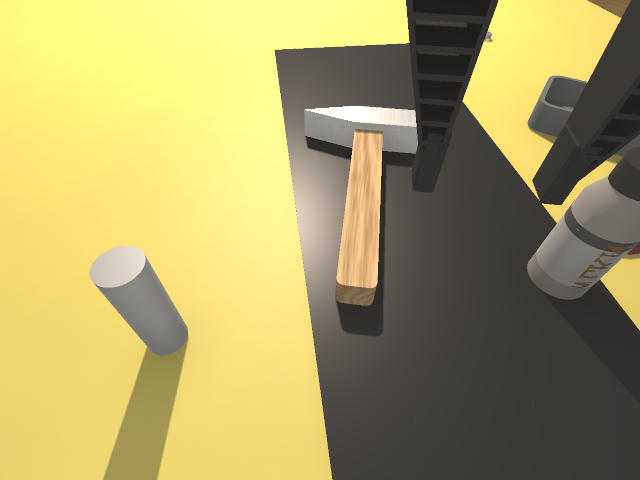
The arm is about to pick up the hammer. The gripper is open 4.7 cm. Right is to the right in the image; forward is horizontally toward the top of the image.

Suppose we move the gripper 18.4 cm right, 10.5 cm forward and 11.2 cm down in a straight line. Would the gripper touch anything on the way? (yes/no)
yes
